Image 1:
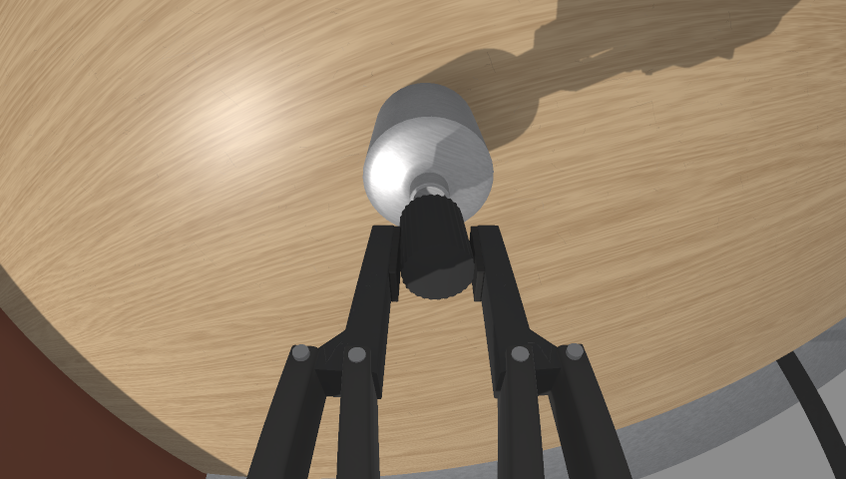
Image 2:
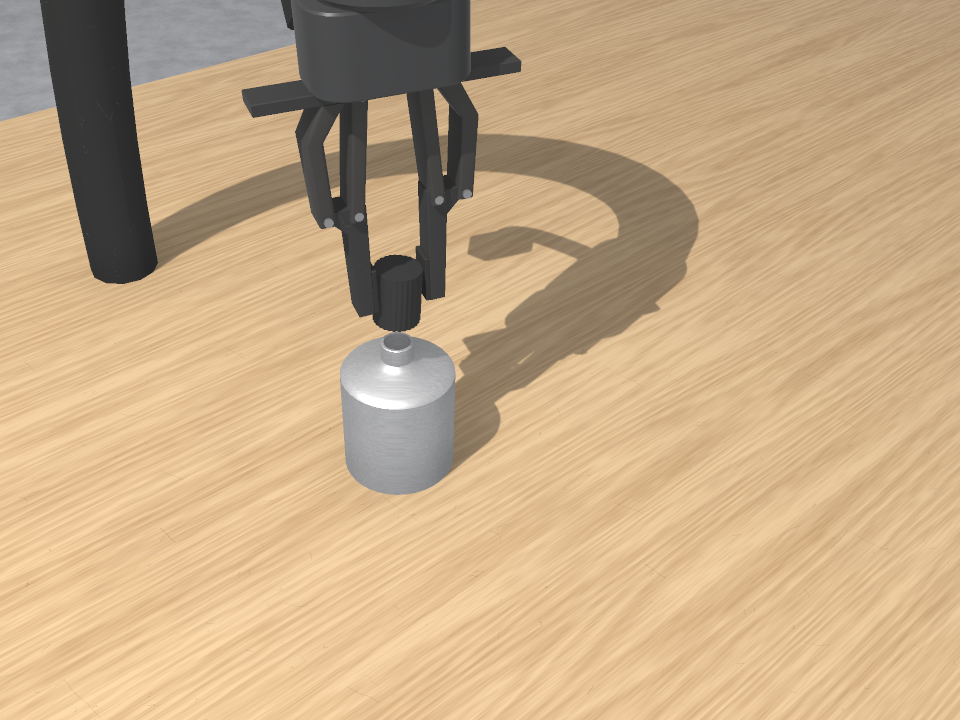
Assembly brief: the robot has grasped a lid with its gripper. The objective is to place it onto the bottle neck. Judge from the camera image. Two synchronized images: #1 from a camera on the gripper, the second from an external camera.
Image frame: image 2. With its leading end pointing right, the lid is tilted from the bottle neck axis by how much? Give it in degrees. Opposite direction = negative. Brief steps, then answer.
Leading end at (396, 317)
30 mm back along its center line: (398, 271)
If it were straight, that would be at (395, 271)
The difference has a component of 2.6 px right
At about 1.93 px/mm, that's 2.6 / 1.93 = 1.3 mm
Its back end leans asin(1.3 / 30) = 2° that way, so its leading end points left
Answer: -2
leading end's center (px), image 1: (431, 221)
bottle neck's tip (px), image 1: (429, 201)
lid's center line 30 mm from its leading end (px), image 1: (438, 270)
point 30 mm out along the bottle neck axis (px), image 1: (432, 242)
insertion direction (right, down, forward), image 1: [-0.03, -0.60, 0.80]
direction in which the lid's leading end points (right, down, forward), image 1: [-0.08, -0.60, 0.80]
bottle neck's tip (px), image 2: (397, 341)
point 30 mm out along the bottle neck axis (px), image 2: (396, 296)
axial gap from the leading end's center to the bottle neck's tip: 16.1 mm
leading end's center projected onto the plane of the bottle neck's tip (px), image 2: (396, 341)
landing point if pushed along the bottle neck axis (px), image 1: (429, 200)
